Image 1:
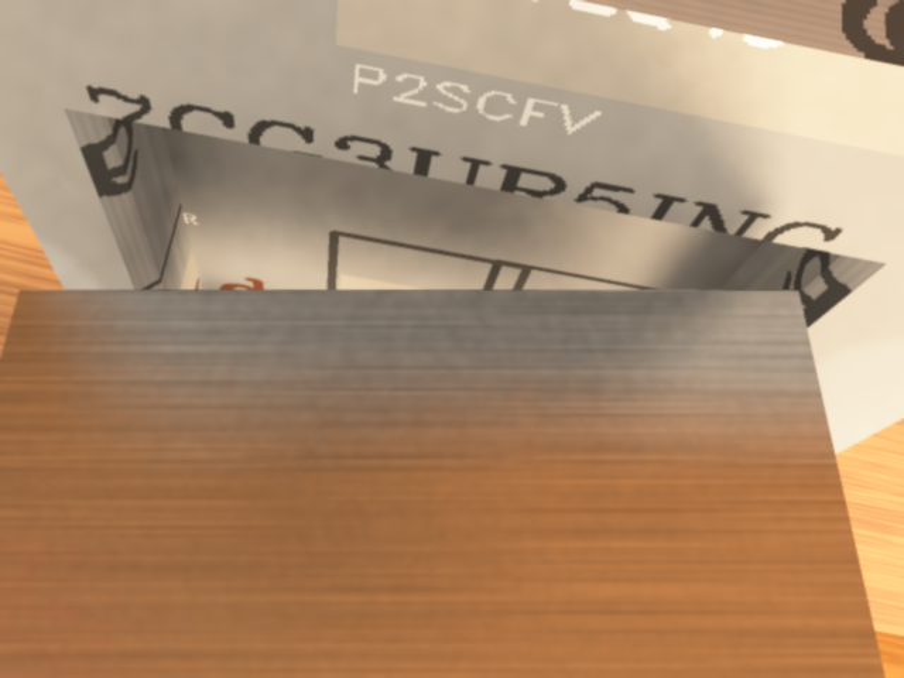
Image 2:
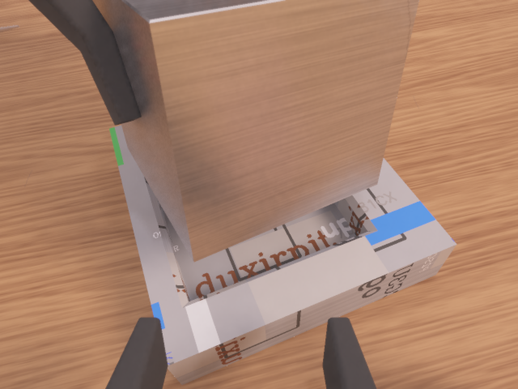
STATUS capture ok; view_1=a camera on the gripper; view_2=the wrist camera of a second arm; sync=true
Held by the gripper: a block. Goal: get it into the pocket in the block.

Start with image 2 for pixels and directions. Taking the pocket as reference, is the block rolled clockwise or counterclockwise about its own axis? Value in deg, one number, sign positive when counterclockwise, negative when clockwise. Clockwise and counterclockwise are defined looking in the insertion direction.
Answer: 8
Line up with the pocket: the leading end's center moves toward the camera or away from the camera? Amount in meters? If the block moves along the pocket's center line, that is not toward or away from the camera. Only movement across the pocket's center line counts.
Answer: 0.0001 m toward
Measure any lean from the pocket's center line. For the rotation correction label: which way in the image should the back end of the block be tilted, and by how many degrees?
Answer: Left, 3°
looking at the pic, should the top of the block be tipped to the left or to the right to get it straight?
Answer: left
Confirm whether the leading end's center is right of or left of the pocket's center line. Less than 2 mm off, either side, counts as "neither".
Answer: neither
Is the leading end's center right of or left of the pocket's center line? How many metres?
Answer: 0.0001 m left
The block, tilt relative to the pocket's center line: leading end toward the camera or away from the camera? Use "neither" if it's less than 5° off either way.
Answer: toward
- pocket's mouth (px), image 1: (438, 340)
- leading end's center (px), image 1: (419, 456)
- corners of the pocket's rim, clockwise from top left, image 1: (96, 128), (850, 269), (629, 459), (185, 383)
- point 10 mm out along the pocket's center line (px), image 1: (424, 430)
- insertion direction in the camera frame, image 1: [0.13, -0.91, 0.38]
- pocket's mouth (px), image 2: (247, 190)
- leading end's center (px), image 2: (243, 165)
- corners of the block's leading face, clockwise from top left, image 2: (128, 149), (273, 107), (377, 185), (194, 263)
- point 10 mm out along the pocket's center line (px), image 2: (244, 171)
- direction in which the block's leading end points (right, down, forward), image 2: [0.02, 0.77, 0.64]
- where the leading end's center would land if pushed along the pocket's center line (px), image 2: (246, 190)
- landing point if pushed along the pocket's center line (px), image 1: (437, 339)
